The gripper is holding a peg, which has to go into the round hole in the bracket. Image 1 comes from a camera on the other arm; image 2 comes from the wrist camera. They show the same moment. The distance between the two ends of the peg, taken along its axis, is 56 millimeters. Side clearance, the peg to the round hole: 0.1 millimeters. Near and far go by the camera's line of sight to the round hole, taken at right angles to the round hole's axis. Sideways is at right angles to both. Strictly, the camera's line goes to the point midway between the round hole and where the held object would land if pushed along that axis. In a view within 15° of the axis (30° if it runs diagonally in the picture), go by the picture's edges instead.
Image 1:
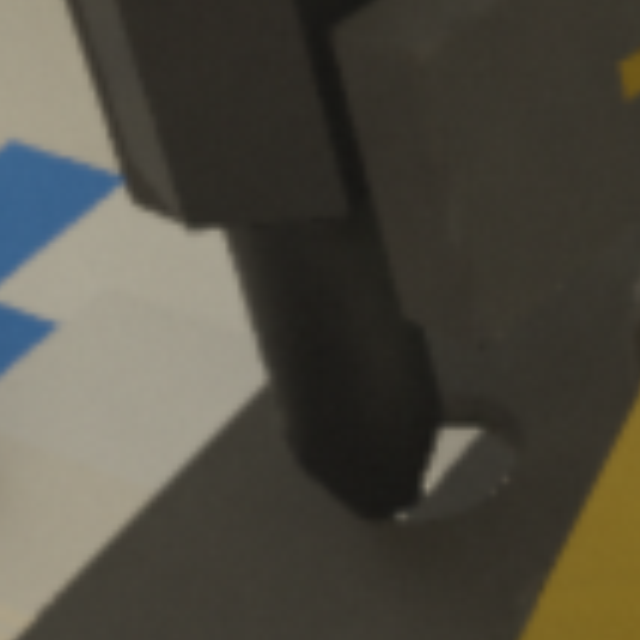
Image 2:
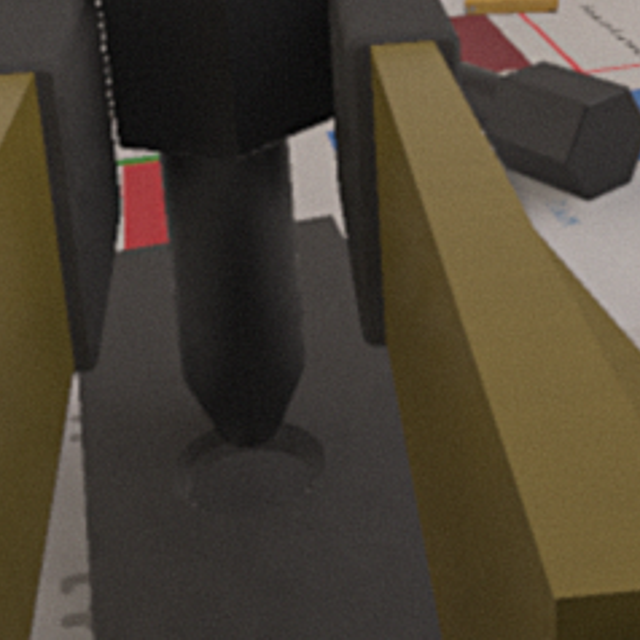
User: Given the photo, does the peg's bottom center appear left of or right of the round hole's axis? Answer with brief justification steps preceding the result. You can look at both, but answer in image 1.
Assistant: Bottom at [385, 495], round hole at [435, 455]
Gap along the axis ≈ 0.3 mm
Pushed straight in, it lands at [386, 497]
Its miss has a component of 58.8 px left
Scale that way ≈ 13.19 px/mm
Offset = 58.8 / 13.19 = 4.5 mm
Final answer: Left
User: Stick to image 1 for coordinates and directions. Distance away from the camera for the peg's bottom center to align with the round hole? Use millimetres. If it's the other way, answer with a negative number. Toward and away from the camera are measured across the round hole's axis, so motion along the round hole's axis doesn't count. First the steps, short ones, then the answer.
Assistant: Image 1: bottom at [385, 495], round hole at [435, 455]
Image 2: bottom at [249, 428], round hole at [249, 464]
Let g be the gap along the axis, d the offset away from image 1's camera, and s the offset to the right in image 1
s ≈ -4.5 mm
In image 1 it looks -1.9 mm out along the axis: 0.74 g + 0.67 d + 0.01 s = -1.9
In image 2 it looks 3.3 mm out along the axis: 0.82 g - 0.37 d - 0.45 s = 3.3
Solving: g = 0.2 mm, d = -3.0 mm
Final answer: 3.0
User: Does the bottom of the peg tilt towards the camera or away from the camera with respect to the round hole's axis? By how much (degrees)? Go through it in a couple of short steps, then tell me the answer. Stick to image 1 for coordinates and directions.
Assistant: If it were straight, the peg would be seen about 48° from end-on
It's seen about 50° from end-on
Its tail end leans 50 - 48 = 2° away from the camera, so its bottom points towards the camera
Final answer: Towards, 2°
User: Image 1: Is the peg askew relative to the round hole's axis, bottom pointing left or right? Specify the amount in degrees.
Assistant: Left, 1°
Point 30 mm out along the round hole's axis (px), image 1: [353, 161]
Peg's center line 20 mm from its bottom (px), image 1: [330, 297]
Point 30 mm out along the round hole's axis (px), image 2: [215, 172]
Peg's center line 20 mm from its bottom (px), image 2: [233, 247]
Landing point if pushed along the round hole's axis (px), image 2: [249, 430]
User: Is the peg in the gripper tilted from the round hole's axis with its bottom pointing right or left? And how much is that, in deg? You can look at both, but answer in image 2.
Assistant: Left, 1°
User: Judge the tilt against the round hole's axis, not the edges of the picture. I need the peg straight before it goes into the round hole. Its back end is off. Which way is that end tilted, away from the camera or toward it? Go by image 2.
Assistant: Toward the camera.
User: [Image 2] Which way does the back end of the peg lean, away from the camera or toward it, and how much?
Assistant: Toward the camera, 2 degrees.
